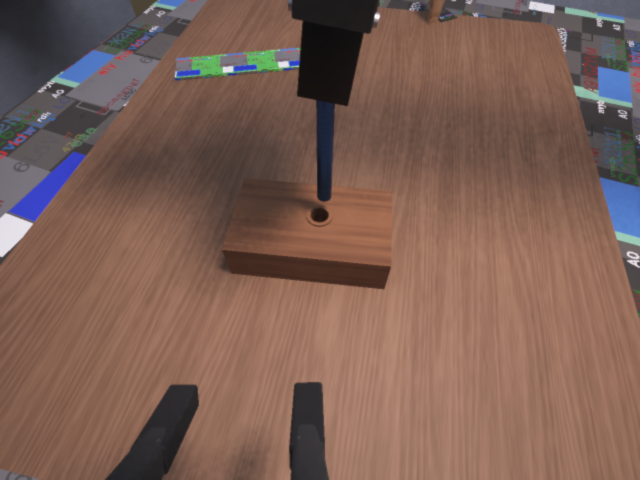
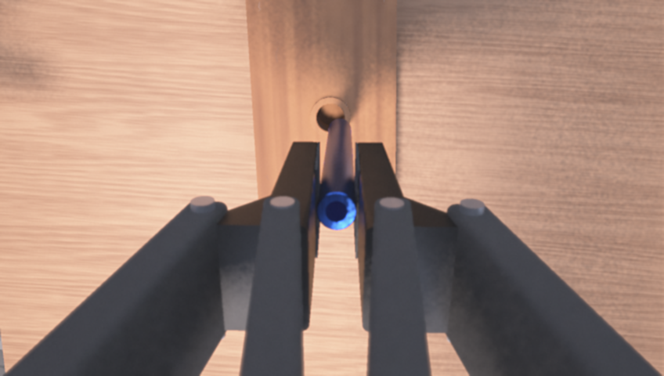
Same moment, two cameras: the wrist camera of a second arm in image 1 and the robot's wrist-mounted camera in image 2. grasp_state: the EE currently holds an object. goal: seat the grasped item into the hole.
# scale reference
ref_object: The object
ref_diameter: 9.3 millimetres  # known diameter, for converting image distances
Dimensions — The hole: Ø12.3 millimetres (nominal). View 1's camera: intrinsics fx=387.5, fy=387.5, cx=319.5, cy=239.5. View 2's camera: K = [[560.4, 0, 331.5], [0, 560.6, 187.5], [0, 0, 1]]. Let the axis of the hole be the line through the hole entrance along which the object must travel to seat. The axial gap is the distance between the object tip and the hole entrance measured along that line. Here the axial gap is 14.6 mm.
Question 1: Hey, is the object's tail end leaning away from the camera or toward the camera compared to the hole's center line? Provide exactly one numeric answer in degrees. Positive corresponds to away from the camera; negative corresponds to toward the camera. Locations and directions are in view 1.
-1

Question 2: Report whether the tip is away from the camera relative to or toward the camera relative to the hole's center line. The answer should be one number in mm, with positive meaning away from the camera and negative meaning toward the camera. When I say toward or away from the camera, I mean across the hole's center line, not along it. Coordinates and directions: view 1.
4

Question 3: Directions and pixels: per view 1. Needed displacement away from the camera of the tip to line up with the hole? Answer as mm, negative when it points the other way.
-4
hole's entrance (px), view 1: (319, 214)
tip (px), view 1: (324, 196)
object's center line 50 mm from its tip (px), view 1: (325, 135)
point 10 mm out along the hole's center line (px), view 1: (319, 205)
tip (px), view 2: (339, 129)
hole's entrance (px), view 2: (330, 117)
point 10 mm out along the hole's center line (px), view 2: (330, 121)
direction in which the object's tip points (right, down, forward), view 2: [0.02, -0.28, 0.96]
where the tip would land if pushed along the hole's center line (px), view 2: (339, 123)
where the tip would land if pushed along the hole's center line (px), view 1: (324, 210)
